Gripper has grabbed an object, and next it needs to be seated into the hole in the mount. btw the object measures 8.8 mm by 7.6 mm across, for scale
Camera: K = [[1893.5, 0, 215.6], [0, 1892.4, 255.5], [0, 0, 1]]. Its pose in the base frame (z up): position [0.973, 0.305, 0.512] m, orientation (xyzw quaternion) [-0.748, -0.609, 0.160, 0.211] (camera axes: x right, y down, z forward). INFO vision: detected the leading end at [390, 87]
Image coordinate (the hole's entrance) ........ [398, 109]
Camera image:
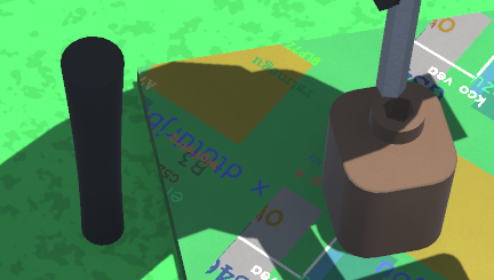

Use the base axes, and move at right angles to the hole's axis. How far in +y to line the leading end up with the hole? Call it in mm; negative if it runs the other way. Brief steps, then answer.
Move right ≈ 3.4 mm, along [0.38, 0.92, 0.00]
Move away from the camera ≈ 0.9 mm, along [-0.92, 0.38, 0.00]
y: 3.4 × 0.92 + 0.9 × 0.38 = 3.5 mm
Answer: 3.5
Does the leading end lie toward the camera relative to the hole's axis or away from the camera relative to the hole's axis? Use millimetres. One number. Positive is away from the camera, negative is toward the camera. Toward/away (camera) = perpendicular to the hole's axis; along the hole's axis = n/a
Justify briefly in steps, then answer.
Leading end at [390, 87], hole at [398, 109]
Gap along the axis ≈ 11.0 mm
Pushed straight in, it lands at [386, 109]
Its miss has a component of 2.5 px toward the camera
Scale that way ≈ 2.76 px/mm
Offset = 2.5 / 2.76 = 0.9 mm
Answer: -0.9
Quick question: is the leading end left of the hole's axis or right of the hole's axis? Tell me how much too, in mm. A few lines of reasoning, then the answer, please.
Leading end at [390, 87], hole at [398, 109]
Gap along the axis ≈ 11.0 mm
Pushed straight in, it lands at [386, 109]
Its miss has a component of 11.5 px left
Scale that way ≈ 3.39 px/mm
Offset = 11.5 / 3.39 = 3.4 mm
Answer: 3.4 mm left
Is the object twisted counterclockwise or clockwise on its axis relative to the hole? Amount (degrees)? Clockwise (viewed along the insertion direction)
11° counterclockwise
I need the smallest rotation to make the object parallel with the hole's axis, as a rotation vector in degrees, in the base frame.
[0, 0, 0]
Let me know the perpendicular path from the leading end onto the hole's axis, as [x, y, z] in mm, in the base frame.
[0.5, 3.5, 0.0]
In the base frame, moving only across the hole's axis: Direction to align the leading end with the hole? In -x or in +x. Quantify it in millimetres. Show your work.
Move right ≈ 3.4 mm, along [0.38, 0.92, 0.00]
Move away from the camera ≈ 0.9 mm, along [-0.92, 0.38, 0.00]
x: 3.4 × 0.38 + 0.9 × -0.92 = 0.5 mm
Answer: 0.5 mm +x
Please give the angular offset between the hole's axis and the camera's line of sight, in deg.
36
